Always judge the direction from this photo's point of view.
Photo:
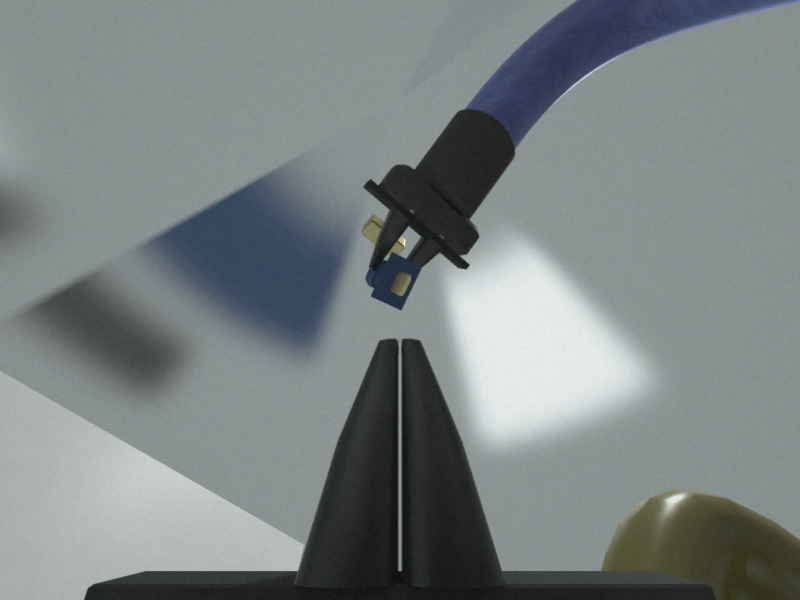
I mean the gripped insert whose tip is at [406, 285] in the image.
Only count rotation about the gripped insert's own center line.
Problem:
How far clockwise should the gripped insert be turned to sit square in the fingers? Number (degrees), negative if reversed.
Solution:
11.1
